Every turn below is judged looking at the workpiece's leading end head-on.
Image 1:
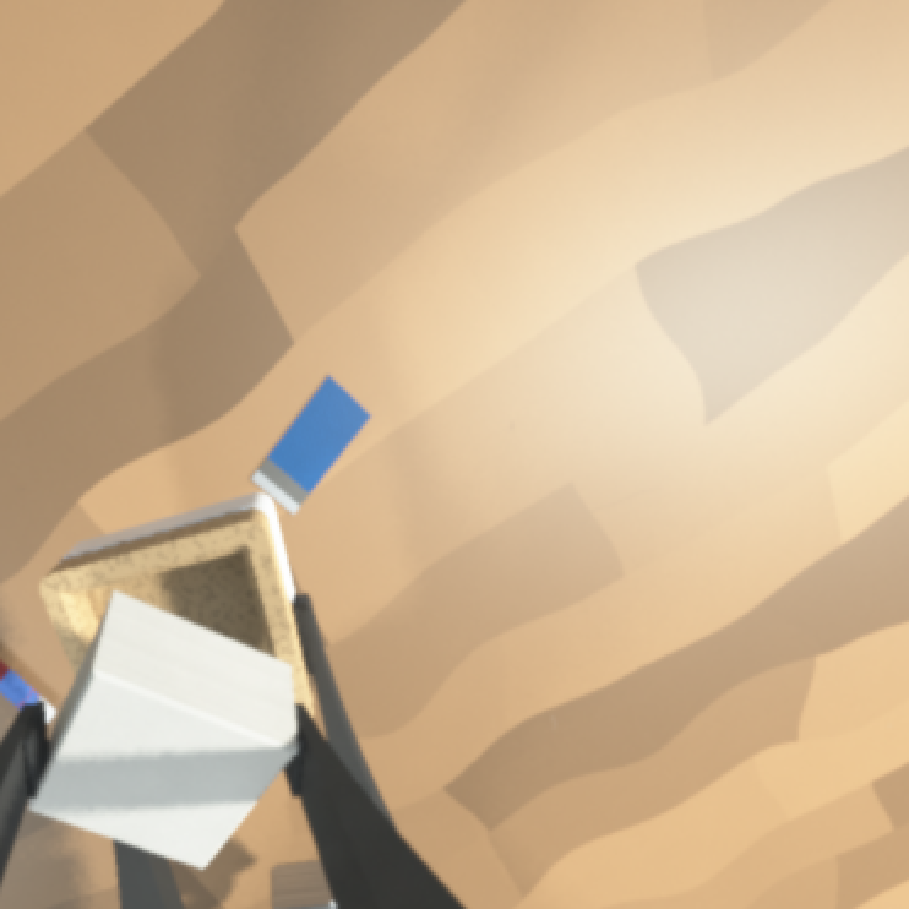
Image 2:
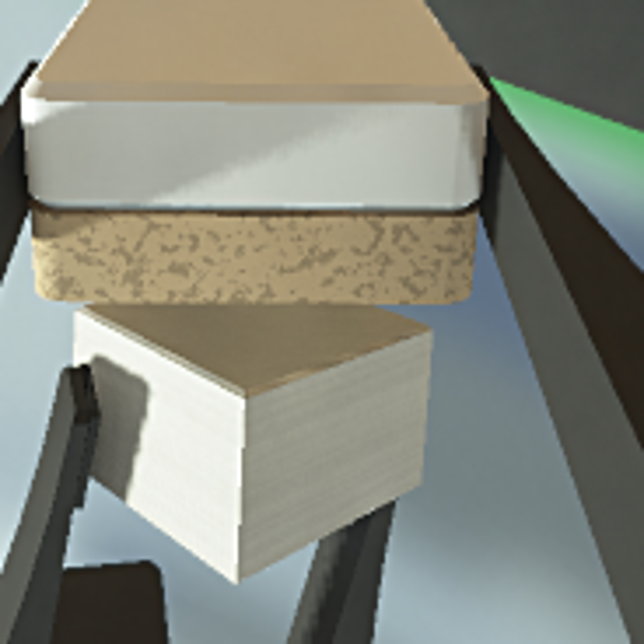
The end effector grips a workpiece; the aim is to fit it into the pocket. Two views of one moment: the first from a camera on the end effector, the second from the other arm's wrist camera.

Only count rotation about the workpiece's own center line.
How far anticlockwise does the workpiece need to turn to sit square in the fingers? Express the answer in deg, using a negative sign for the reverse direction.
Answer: -24

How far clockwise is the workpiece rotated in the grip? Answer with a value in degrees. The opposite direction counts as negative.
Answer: -24
